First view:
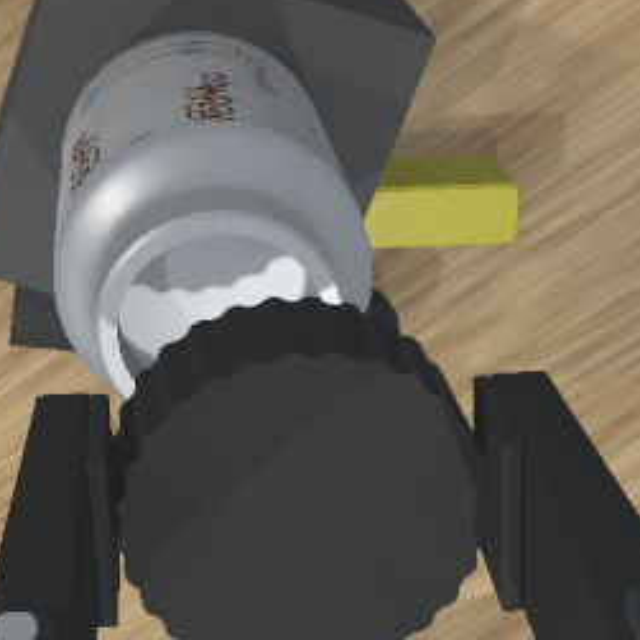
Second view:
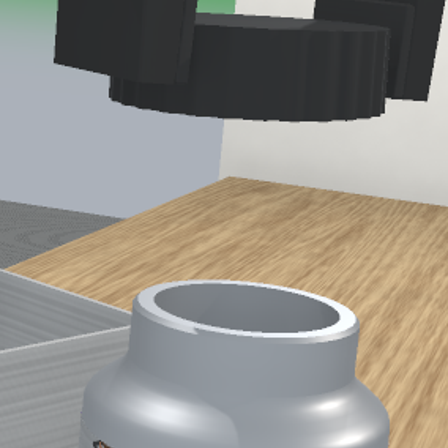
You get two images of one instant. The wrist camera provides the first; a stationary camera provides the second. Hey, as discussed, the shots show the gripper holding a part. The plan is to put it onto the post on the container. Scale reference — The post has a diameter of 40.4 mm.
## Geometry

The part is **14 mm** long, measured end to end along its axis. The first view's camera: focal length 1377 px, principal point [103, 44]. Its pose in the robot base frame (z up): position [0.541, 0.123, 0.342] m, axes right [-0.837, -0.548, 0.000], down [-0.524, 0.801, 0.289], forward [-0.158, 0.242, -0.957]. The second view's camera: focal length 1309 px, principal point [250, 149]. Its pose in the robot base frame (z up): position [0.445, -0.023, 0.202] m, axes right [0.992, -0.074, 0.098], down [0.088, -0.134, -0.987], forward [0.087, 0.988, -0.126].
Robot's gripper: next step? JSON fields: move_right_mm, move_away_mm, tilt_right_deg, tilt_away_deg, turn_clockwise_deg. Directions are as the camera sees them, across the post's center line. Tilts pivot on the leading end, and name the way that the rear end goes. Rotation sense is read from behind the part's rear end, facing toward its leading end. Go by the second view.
{"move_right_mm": 3.5, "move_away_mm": 4.5, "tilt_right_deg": 2, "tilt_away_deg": 1, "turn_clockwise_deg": 0}
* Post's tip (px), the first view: [221, 330]
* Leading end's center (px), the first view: [285, 454]
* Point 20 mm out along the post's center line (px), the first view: [232, 397]
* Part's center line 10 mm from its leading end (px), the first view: [299, 500]
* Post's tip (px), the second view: [246, 306]
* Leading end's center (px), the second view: [246, 103]
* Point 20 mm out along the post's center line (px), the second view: [258, 195]
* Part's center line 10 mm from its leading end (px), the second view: [250, 44]
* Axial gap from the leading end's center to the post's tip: 36.3 mm
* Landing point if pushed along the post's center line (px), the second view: [226, 310]
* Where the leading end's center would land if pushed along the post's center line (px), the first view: [256, 322]
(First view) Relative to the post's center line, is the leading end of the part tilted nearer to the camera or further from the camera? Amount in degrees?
Nearer, 1.2°
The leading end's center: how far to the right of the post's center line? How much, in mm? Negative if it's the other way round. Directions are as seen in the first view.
5.7
